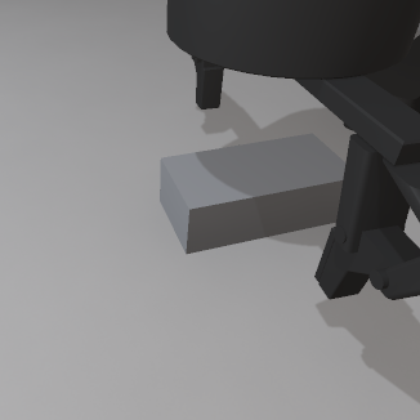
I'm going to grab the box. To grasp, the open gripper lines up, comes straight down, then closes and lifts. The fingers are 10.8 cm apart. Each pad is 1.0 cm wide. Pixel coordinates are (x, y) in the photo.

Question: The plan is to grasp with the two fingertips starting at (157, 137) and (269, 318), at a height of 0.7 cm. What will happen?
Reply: It's held firmly, and lifts cleanly.
